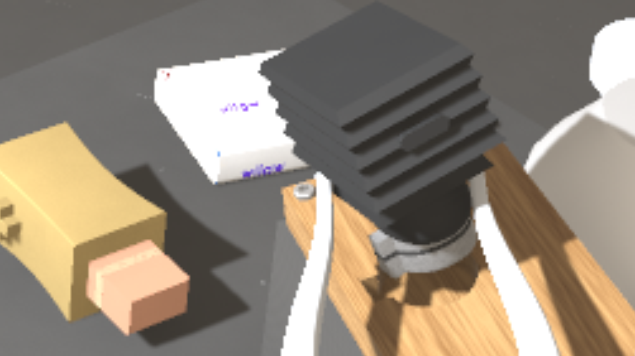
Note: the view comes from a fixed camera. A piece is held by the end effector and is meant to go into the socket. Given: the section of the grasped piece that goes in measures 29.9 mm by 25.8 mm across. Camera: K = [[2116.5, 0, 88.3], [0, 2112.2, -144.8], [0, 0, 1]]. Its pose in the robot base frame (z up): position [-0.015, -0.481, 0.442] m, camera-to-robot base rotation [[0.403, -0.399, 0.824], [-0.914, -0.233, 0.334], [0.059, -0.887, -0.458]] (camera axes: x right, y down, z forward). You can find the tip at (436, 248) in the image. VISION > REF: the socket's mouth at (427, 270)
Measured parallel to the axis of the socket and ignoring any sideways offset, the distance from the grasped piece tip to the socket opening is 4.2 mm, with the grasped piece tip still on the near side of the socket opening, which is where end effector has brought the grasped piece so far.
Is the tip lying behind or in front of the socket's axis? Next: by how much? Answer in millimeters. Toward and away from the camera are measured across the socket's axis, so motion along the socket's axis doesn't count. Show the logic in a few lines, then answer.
Tip at (436, 248), socket at (427, 270)
Gap along the axis ≈ 4.2 mm
Pushed straight in, it lands at (437, 259)
Its miss has a component of 10.6 px away from the viewer
Scale that way ≈ 2.33 px/mm
Offset = 10.6 / 2.33 = 4.5 mm
So: Behind, 4.5 mm
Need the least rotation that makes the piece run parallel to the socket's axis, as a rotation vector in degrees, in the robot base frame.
[18, -5, 3]
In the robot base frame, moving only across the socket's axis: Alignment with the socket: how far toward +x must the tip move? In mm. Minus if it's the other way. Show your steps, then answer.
Move to the right ≈ -3.2 mm, along [0.31, -0.93, 0.19]
Move away from the viewer ≈ -4.6 mm, along [0.94, 0.33, 0.07]
x: -3.2 × 0.31 + -4.6 × 0.94 = -5.3 mm
So: -5.3
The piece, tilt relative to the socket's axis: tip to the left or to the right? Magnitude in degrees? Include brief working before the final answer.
Tip at (436, 248)
50 mm back along its center line: (378, 103)
If it were straight, that would be at (426, 114)
The difference has a component of 47.4 px to the left
At about 3.55 px/mm, that's 47.4 / 3.55 = 13.4 mm
Its tail end leans asin(13.4 / 50) = 16° that way, so its tip points to the right
So: Right, 16°
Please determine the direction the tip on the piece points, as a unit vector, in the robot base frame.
[0.02, -0.46, -0.89]
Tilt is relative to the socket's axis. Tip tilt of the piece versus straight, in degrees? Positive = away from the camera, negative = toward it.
-12°
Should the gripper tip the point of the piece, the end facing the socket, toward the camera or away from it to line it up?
Away from it
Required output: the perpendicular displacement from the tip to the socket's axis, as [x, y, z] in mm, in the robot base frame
[-5.3, 1.5, -1.0]
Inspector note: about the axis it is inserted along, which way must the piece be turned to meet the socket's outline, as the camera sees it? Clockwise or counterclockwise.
clockwise
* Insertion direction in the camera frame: [0.14, 0.85, 0.50]
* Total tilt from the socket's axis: 19°
